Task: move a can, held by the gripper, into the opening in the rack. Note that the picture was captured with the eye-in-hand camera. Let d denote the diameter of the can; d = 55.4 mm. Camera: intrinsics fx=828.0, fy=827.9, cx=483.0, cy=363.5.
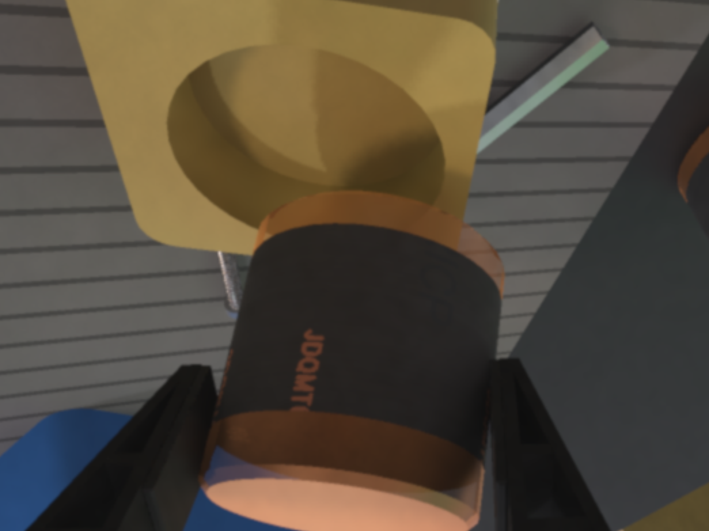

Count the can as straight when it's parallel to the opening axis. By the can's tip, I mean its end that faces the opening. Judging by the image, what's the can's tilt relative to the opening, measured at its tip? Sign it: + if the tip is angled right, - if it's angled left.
2°
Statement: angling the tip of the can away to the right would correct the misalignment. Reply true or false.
false
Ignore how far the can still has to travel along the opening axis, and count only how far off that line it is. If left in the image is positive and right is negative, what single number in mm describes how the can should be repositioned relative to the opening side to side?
+18.9 mm
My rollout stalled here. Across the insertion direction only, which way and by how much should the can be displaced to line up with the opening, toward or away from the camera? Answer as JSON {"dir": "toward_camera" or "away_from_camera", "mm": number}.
{"dir": "toward_camera", "mm": 16.2}
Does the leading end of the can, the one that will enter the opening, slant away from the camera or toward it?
toward
